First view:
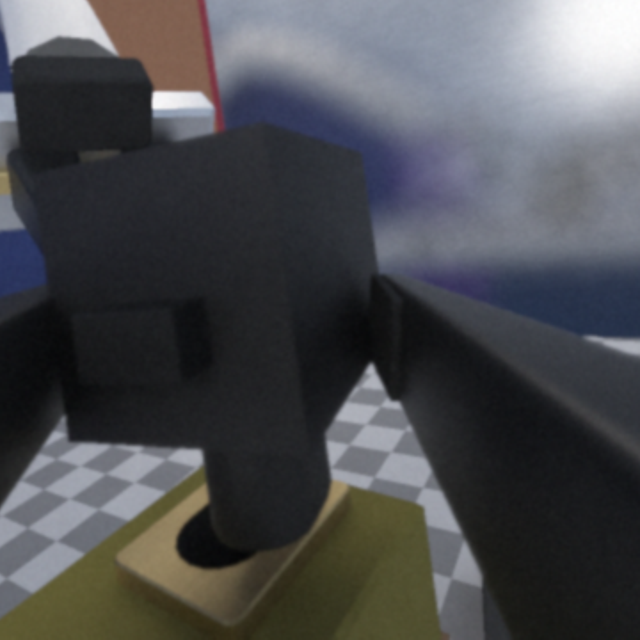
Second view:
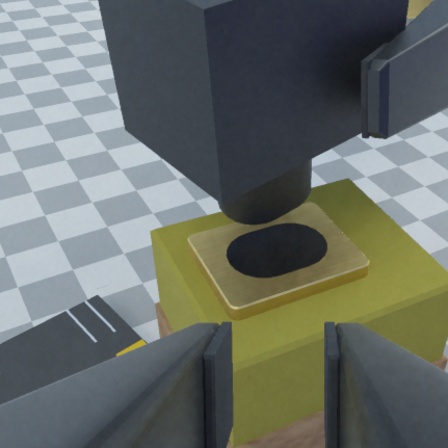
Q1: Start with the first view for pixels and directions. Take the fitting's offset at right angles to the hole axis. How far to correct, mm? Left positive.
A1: 7.2 mm
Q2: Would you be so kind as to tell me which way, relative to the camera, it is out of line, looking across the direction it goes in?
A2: Toward the camera
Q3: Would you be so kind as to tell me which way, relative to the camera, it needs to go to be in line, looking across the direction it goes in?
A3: Away from the camera
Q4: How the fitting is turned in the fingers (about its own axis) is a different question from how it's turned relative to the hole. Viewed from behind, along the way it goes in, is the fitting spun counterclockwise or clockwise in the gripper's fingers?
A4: clockwise
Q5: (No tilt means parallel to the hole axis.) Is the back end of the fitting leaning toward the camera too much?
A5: No
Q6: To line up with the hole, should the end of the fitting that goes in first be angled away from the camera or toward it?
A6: away
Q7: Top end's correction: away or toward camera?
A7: toward
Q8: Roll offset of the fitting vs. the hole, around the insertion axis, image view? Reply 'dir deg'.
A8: ccw 14
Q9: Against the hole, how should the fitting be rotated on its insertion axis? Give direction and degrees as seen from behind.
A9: Clockwise 14°
